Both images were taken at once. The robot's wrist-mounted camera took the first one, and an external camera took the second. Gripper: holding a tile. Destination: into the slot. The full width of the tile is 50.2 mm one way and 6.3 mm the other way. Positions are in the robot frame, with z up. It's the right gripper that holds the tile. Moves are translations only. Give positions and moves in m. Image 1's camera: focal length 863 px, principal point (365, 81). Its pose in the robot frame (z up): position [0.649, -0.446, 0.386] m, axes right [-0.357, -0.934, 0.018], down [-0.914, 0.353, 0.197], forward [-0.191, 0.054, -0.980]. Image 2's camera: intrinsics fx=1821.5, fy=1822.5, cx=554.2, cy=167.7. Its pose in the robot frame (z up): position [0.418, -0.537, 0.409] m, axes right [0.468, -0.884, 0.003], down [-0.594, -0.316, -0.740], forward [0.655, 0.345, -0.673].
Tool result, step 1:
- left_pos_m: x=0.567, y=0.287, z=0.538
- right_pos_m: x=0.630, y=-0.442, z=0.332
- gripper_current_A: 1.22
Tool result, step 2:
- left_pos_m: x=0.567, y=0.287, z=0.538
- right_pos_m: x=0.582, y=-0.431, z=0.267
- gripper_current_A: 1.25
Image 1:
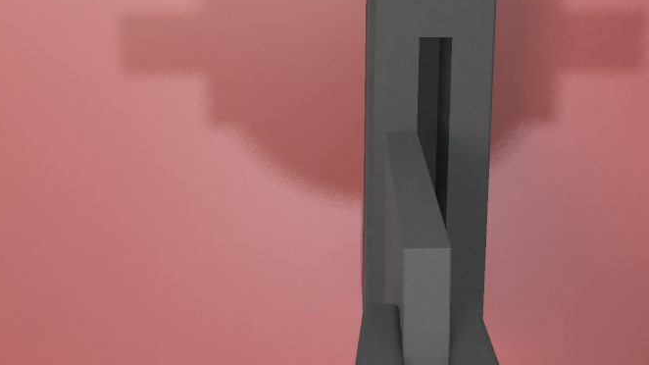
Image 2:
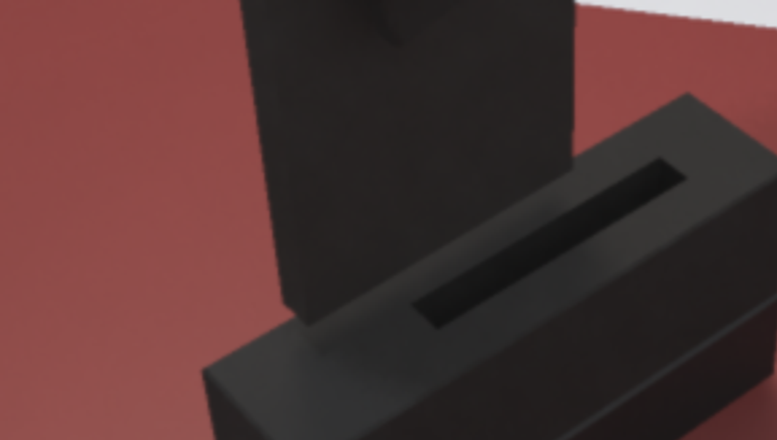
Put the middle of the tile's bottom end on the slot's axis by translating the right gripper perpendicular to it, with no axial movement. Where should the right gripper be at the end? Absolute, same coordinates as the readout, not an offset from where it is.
x=0.596, y=-0.444, z=0.267
